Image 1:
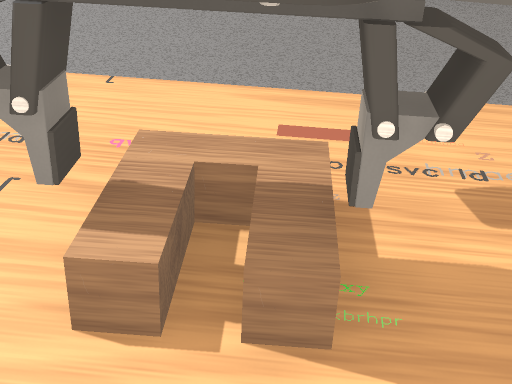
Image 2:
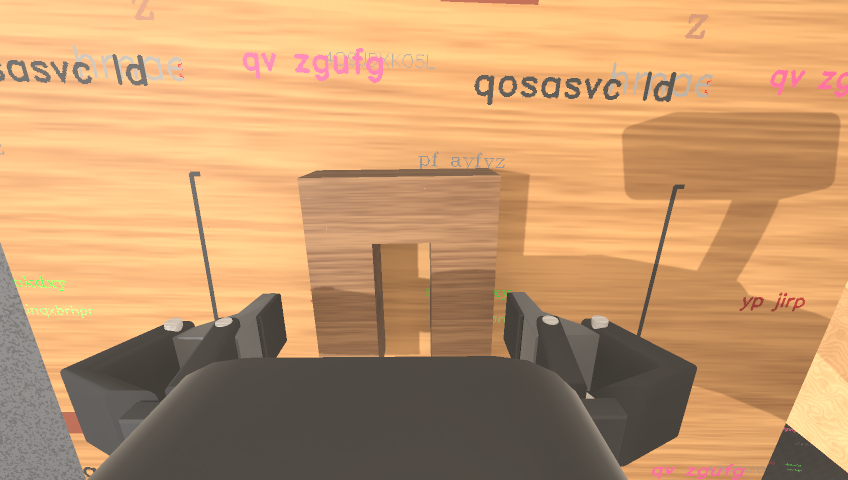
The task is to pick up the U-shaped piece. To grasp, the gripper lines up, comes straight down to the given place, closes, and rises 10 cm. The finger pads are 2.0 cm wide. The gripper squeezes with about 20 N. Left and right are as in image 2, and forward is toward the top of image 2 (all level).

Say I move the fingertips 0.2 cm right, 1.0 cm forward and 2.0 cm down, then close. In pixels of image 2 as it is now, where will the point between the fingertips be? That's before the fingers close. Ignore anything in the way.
(402, 271)

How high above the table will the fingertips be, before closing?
1.1 cm

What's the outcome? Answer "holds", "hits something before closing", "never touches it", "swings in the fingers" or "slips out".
holds

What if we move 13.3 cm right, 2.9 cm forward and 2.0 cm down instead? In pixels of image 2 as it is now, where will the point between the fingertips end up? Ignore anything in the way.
(716, 229)

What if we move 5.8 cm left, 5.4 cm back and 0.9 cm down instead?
(271, 413)

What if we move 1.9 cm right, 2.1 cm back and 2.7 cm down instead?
(441, 325)

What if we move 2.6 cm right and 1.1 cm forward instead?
(463, 289)

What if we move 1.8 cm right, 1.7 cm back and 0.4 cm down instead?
(440, 346)

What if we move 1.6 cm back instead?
(395, 351)
